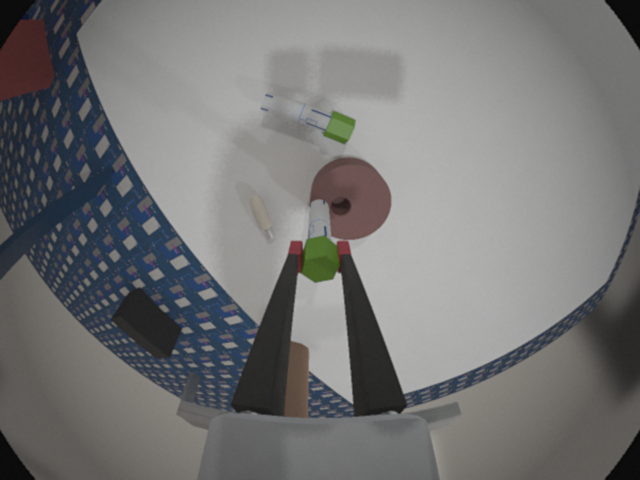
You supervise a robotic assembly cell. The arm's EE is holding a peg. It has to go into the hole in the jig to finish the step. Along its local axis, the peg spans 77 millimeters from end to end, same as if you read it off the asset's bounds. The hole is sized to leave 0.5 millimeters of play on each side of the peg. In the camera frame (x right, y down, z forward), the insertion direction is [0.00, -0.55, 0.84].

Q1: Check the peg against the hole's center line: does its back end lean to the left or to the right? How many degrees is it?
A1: Right, 0.3°

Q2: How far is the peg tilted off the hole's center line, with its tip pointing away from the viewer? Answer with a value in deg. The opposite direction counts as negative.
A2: -3.2

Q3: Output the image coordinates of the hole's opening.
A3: (340, 206)

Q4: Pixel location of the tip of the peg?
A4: (319, 208)

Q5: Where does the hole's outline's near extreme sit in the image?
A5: (340, 197)

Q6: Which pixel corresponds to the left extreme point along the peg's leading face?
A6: (309, 209)

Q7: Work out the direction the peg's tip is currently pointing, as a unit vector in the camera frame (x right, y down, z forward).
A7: [-0.01, -0.59, 0.81]

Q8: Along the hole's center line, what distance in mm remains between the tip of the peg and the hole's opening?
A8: 0.6 mm

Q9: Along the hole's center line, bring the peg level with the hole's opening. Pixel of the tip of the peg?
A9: (319, 207)

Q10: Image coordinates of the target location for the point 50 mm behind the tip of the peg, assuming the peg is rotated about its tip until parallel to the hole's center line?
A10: (318, 239)
